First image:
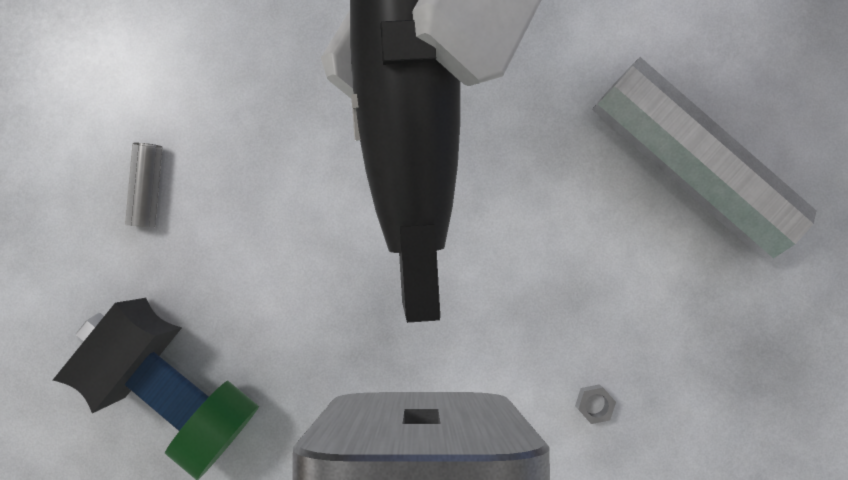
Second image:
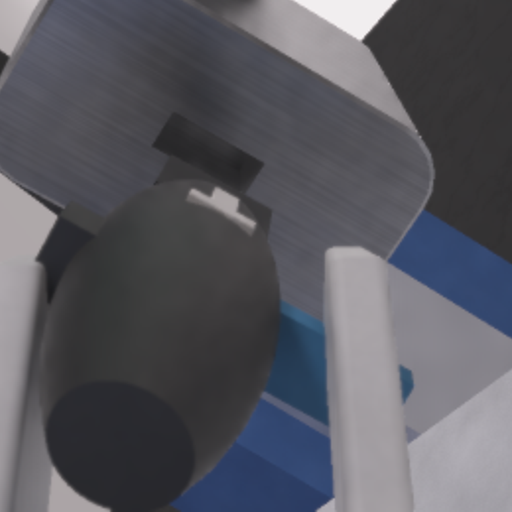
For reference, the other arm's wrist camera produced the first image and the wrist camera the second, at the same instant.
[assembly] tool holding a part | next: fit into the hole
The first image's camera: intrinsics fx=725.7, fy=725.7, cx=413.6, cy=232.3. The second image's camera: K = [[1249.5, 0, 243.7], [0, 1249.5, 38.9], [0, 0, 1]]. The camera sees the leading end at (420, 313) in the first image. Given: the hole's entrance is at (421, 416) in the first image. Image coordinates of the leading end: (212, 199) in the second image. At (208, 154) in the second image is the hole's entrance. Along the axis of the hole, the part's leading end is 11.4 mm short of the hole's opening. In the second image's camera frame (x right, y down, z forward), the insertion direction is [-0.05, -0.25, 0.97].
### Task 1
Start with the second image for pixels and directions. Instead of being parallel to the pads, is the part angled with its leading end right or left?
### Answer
right
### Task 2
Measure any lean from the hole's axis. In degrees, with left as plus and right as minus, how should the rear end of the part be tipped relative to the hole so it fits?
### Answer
-6°
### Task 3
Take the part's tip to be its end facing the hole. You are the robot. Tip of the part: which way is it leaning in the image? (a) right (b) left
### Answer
a
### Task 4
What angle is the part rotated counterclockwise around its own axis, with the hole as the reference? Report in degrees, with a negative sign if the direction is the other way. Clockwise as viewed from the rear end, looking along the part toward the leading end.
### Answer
3
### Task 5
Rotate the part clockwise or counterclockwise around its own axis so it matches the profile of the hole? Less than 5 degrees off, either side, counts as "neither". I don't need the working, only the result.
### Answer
neither
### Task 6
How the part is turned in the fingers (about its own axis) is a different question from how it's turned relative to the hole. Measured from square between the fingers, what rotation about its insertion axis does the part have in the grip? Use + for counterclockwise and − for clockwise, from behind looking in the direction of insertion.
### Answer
-30°
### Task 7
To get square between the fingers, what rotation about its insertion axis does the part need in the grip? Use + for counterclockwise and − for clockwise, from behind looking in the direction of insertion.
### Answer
30°
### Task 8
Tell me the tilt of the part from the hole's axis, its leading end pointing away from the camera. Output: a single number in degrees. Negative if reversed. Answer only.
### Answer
8
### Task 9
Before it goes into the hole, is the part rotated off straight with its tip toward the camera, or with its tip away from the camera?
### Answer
It's rotated with its tip away from the camera.
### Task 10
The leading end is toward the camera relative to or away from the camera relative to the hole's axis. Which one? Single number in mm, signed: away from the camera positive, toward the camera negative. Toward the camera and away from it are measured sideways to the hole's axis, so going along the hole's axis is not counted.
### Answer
-0.1
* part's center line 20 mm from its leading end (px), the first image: (409, 135)
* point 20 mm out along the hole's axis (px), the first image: (420, 238)
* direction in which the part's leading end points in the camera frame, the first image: [0.06, 0.99, 0.08]
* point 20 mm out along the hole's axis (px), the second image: (214, 241)
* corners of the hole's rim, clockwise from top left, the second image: (173, 111), (265, 163), (242, 197), (151, 146)
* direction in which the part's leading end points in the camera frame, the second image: [0.06, -0.11, 0.99]
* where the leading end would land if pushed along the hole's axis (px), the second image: (208, 154)
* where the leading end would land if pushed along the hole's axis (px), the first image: (420, 416)
